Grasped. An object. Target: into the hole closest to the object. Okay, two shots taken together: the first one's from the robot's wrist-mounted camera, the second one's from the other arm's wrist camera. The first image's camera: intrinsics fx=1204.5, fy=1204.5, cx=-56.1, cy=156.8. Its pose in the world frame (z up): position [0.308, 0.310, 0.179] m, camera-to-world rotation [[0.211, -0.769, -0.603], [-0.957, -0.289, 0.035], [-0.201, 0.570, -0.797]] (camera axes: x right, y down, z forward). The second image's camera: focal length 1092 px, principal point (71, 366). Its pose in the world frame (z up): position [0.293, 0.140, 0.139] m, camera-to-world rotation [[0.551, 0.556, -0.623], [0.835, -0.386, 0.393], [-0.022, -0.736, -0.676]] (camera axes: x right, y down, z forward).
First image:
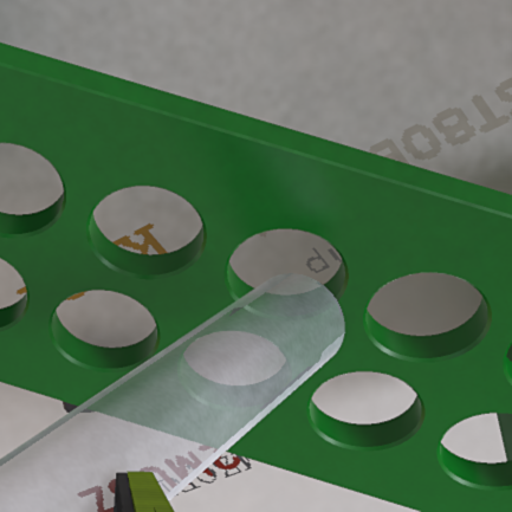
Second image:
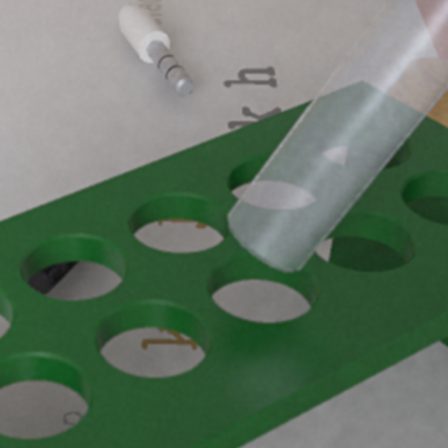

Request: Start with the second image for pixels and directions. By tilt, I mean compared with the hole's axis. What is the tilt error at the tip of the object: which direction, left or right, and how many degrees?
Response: Left, 29°

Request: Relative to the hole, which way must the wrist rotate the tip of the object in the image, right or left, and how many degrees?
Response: Right, 29 degrees

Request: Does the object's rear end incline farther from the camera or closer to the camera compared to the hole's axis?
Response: farther

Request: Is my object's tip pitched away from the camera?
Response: No.

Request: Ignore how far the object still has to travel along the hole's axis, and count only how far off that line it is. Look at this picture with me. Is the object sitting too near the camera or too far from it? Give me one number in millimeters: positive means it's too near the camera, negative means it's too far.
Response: +2 mm

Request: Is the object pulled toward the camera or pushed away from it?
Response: pulled

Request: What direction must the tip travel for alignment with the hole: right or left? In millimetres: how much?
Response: 1 mm right

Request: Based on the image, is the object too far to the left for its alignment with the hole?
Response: Yes

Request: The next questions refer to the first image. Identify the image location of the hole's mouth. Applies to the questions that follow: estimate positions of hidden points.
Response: (285, 276)

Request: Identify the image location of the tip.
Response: (299, 318)

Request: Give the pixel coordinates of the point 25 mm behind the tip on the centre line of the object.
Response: (236, 366)

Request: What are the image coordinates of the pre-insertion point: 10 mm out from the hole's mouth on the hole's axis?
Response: (287, 315)

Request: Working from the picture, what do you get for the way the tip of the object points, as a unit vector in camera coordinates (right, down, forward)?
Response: [0.60, -0.19, 0.78]

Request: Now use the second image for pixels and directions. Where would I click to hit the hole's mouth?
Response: (262, 285)

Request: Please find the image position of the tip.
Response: (262, 244)

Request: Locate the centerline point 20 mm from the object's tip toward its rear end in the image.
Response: (332, 153)

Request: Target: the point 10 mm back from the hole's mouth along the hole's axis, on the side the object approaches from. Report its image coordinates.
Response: (268, 241)

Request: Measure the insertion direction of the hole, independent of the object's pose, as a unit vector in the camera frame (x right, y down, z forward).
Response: [0.02, 0.74, 0.68]

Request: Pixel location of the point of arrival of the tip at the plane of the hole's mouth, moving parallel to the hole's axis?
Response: (256, 290)

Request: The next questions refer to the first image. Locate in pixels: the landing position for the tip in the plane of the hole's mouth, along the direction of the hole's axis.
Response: (297, 277)
